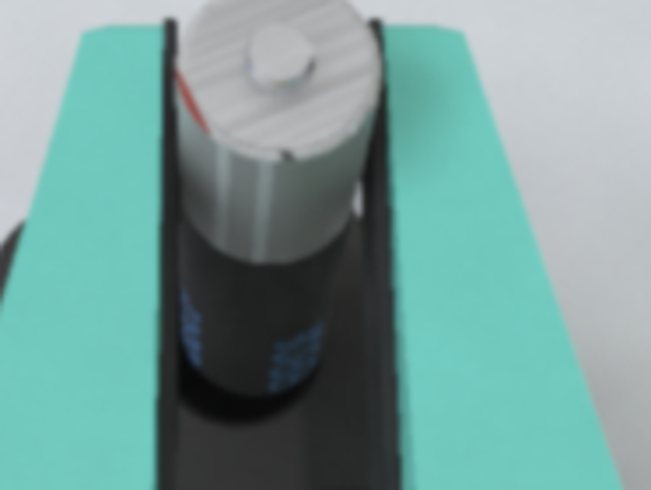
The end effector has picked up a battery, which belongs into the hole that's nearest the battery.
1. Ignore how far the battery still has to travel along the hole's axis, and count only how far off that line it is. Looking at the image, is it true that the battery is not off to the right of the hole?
No
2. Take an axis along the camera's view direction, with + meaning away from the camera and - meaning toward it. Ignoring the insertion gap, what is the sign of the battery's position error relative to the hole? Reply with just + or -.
+
